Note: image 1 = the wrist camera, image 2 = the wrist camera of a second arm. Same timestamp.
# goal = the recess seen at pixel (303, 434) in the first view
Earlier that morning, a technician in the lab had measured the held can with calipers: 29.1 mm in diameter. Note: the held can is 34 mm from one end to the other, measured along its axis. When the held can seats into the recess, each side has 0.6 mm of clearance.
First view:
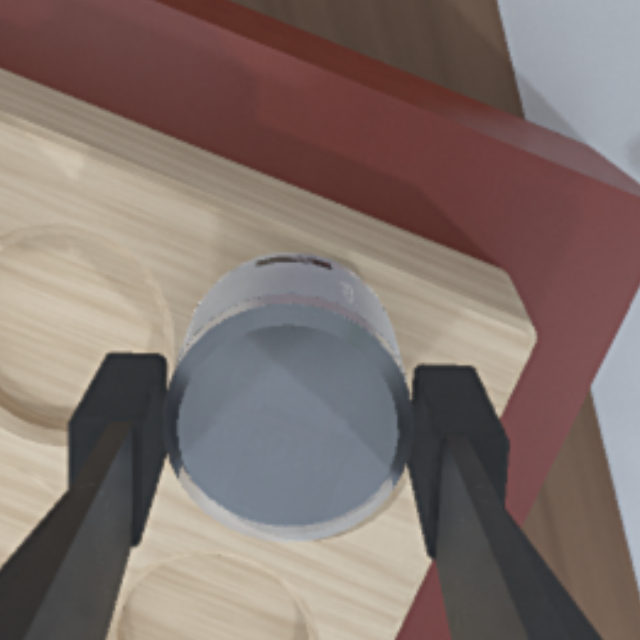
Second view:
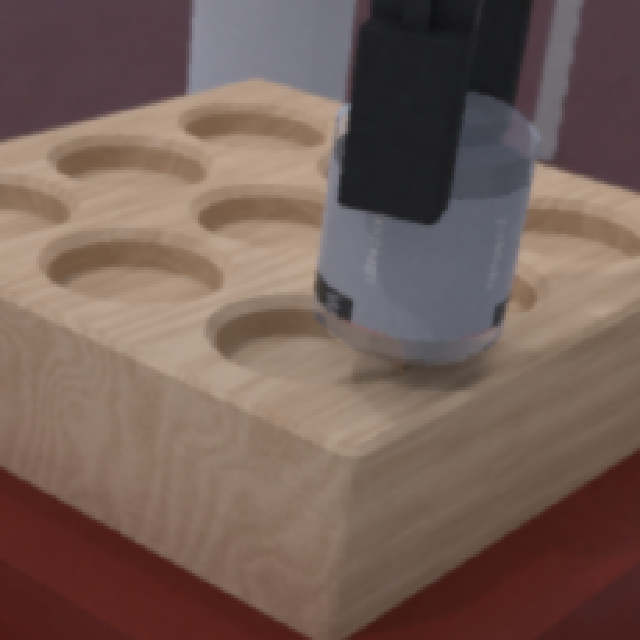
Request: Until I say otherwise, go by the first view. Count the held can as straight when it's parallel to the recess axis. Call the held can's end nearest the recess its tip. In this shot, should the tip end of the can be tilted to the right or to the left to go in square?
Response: It should be tilted to the right.

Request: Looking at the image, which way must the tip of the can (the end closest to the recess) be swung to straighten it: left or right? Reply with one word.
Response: right

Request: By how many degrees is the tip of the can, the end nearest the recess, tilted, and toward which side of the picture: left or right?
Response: 2° to the left

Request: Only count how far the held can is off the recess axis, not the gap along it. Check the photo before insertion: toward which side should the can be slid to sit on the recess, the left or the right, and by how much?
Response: The right, 3.6 mm

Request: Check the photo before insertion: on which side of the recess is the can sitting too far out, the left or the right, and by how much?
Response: The left, 3.6 mm

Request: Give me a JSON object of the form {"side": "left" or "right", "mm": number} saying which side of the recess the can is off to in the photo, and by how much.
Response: {"side": "left", "mm": 3.6}

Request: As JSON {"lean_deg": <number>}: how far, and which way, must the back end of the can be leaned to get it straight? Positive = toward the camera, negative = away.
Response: {"lean_deg": -2}

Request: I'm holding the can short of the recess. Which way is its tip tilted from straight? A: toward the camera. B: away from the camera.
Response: B

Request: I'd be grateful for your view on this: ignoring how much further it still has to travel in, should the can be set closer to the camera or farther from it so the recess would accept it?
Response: farther

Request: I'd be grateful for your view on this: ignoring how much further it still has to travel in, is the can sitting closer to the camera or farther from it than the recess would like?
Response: closer

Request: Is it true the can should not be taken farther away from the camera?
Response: No
